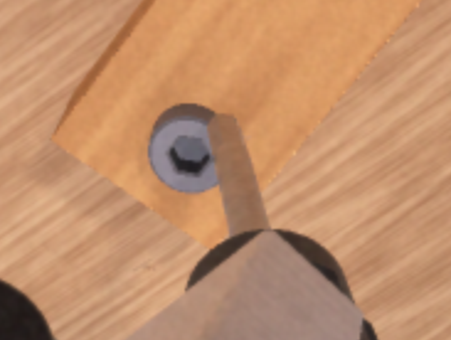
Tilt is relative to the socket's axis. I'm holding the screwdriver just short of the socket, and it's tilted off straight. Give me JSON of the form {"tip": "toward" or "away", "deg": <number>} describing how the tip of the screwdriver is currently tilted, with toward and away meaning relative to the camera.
{"tip": "toward", "deg": 2}
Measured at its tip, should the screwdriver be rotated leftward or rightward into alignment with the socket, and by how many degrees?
Rightward, 7°
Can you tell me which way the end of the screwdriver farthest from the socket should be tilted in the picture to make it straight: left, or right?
Left
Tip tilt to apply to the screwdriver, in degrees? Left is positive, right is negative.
-7°
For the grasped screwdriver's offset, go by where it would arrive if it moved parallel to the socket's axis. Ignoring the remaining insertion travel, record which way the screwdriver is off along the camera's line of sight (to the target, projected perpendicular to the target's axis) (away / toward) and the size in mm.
Toward, 6 mm
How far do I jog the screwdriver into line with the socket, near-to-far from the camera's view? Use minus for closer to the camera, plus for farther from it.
+6 mm
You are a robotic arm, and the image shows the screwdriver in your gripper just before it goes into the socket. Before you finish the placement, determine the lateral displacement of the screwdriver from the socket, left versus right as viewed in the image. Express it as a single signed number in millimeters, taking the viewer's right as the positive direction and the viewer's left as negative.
+4 mm
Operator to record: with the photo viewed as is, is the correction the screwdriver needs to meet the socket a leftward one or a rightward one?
Leftward
